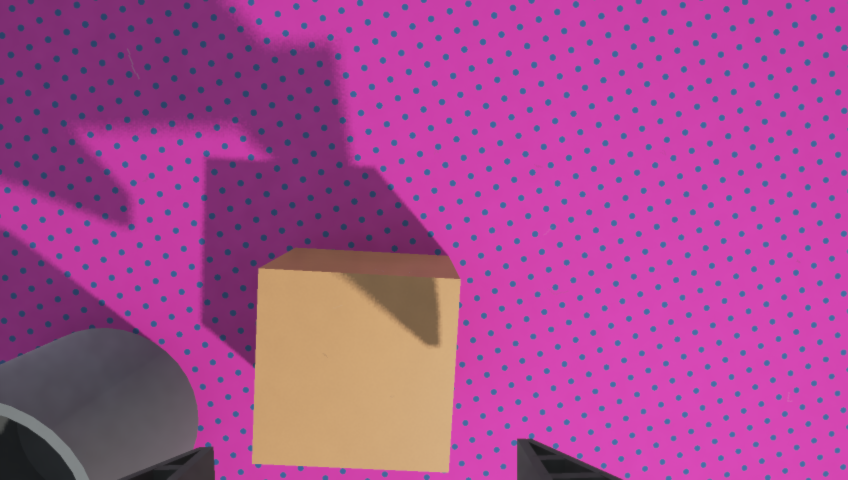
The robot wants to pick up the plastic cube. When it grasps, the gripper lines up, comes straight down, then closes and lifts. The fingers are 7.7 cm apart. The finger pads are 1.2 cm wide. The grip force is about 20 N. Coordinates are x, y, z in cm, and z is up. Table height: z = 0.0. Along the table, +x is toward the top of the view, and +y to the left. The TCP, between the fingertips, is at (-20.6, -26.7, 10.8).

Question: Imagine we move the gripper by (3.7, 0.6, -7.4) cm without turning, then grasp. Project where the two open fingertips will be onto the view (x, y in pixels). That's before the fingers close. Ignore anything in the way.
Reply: (258, 280) and (468, 276)

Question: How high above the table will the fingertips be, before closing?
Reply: 3.4 cm

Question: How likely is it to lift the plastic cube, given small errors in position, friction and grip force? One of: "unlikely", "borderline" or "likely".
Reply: likely

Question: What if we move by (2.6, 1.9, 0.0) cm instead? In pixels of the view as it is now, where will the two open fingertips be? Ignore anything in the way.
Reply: (134, 370) and (442, 362)

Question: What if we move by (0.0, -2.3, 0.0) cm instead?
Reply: (307, 468) and (607, 460)

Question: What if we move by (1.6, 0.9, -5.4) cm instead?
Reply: (235, 350) and (463, 345)

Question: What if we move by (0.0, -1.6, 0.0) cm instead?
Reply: (279, 468) and (580, 460)
